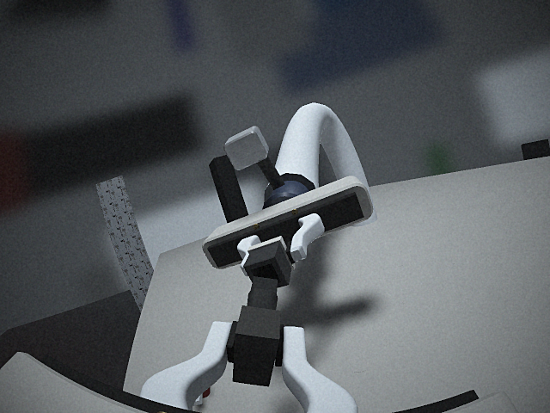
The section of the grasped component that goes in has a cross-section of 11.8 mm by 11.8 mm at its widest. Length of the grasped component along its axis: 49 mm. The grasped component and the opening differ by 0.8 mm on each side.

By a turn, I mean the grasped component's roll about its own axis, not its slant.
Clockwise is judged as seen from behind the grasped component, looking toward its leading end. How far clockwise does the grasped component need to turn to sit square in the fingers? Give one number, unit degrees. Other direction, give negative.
-5.5
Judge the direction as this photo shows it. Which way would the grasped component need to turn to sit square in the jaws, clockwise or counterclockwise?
counterclockwise
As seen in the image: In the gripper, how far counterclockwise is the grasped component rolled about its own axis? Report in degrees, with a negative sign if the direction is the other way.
-5.5
